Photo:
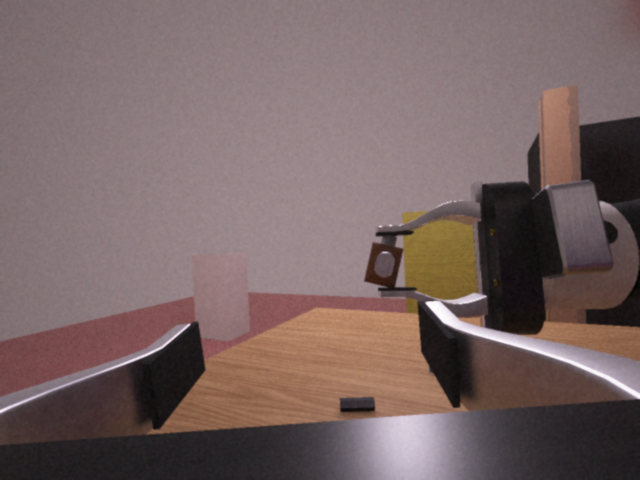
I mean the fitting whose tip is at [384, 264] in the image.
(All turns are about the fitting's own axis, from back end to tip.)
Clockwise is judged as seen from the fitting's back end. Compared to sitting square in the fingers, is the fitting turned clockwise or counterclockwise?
Counterclockwise

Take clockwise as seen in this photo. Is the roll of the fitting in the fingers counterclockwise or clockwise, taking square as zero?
Clockwise
